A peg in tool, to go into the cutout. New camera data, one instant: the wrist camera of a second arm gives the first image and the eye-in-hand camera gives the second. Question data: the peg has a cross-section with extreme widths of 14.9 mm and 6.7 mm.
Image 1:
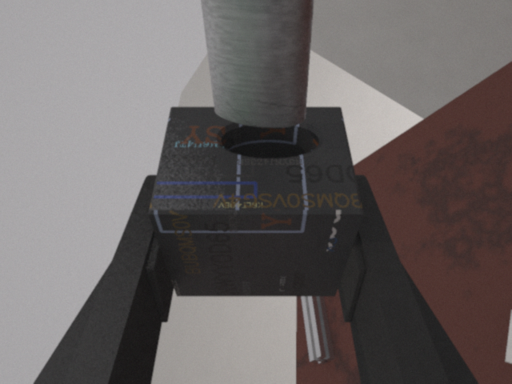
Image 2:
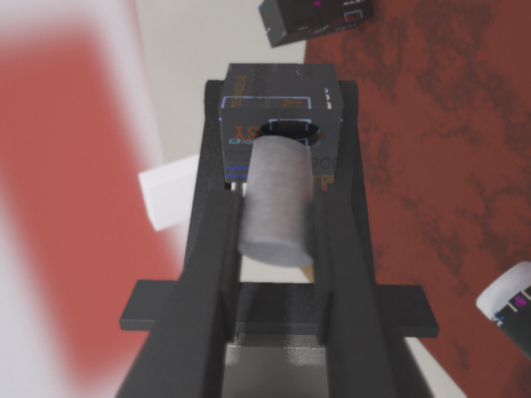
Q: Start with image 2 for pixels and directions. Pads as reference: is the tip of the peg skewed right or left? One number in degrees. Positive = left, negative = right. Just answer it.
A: -2

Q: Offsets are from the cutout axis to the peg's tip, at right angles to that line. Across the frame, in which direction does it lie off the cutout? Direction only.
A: left

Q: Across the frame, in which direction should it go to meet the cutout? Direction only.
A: right

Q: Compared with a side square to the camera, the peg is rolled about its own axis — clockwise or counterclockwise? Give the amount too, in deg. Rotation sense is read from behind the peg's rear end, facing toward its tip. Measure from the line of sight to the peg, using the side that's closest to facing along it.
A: 11° clockwise

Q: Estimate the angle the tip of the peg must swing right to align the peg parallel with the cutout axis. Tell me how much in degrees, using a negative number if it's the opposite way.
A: -2

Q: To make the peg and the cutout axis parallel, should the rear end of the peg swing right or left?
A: Right

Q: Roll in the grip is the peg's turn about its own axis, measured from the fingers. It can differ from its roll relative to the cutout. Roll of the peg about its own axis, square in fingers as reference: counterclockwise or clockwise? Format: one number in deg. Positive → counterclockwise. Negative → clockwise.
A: -13

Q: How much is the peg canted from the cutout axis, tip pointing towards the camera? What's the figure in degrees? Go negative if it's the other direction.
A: -4

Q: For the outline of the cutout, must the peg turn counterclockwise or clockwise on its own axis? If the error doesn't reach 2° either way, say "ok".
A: Counterclockwise

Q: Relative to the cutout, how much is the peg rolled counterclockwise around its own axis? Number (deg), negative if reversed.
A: -13
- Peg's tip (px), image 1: [259, 116]
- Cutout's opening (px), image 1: [270, 137]
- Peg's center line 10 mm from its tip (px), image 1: [257, 59]
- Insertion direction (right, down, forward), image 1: [0.00, 0.64, 0.77]
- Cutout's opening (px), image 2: [289, 136]
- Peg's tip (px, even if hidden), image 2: [282, 147]
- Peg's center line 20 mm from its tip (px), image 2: [279, 192]
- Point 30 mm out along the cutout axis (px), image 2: [291, 211]
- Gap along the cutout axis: 5 mm
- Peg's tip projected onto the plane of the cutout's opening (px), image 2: [282, 137]
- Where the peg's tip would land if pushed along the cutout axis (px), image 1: [259, 139]
